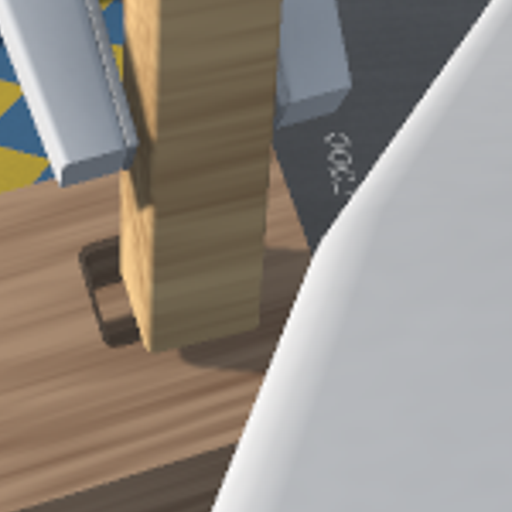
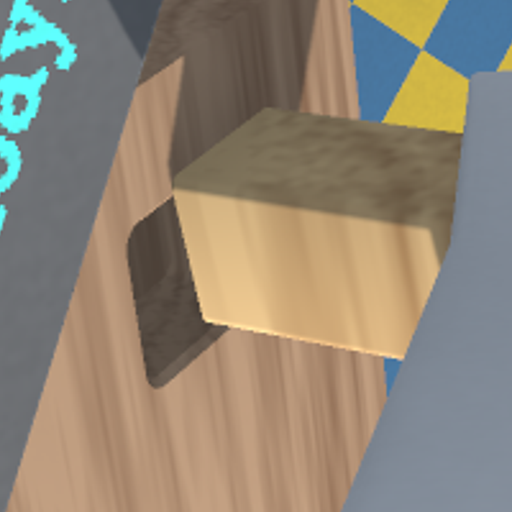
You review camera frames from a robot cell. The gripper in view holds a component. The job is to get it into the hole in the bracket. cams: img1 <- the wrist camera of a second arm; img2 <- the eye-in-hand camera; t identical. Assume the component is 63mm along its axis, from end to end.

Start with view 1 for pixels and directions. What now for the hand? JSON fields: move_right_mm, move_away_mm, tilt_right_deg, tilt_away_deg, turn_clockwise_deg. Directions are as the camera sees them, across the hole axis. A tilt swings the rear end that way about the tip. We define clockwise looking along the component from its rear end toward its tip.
{"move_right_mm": -3.1, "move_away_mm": 3.2, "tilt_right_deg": -6, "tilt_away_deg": -1, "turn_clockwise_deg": 0}
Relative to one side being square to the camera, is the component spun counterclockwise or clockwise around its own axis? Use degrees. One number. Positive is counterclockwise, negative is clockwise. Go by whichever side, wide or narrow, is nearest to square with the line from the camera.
17
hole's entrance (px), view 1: (155, 280)
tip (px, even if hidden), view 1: (189, 298)
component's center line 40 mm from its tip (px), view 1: (199, 55)
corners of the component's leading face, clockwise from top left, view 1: (124, 268), (226, 245), (254, 327), (151, 352)
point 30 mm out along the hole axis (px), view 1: (128, 112)
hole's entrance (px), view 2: (197, 267)
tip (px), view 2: (232, 212)
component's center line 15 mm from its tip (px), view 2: (411, 241)
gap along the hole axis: 0.07 cm
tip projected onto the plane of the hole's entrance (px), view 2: (224, 210)
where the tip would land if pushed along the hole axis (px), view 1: (189, 301)
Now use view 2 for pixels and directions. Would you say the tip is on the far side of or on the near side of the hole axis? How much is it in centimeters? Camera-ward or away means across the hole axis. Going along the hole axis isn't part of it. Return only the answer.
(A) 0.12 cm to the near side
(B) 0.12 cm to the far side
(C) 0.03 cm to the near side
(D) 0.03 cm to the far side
B
